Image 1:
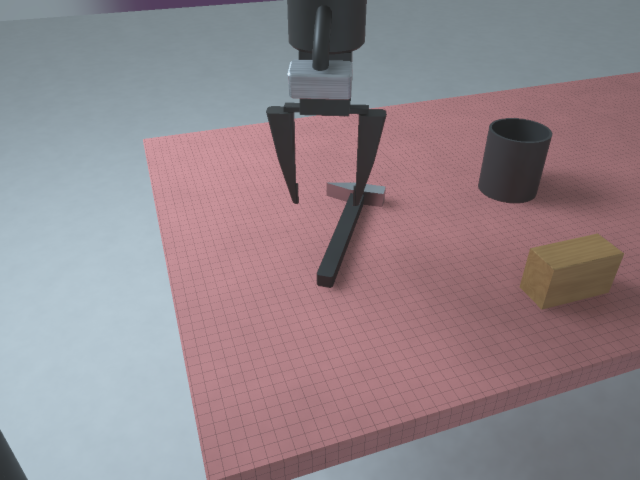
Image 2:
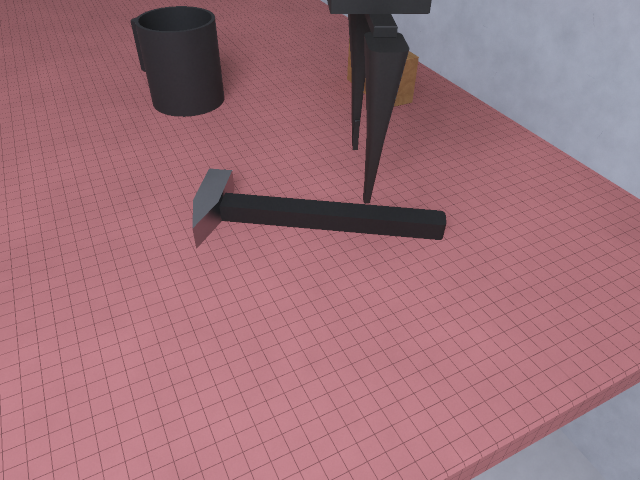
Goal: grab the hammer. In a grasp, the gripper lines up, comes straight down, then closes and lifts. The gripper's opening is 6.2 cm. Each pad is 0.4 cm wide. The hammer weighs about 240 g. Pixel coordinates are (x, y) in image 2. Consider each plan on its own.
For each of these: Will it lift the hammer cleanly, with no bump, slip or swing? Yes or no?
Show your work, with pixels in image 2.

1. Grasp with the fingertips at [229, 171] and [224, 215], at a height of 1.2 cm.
Way in: clear.
The fingers overlap it by 0.9 cm from their tips.
Width at the pads: 4.5 cm
Once gripped, the pads press on it about 10° from head-on.
Weight: about 240 g
Center of mass: [227, 203], 1.3 cm horizontally from the middle of where it's gripped
The pads can hold that.
Answer: Yes

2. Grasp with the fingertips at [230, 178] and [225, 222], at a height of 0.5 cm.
Way in: clear.
The fingers overlap it by 1.6 cm from their tips.
Width at the pads: 4.5 cm
Once gripped, the pads press on it about 10° from head-on.
Weight: about 240 g
Center of mass: [227, 203], 1.3 cm horizontally from the middle of where it's gripped
The pads can hold that.
Answer: Yes
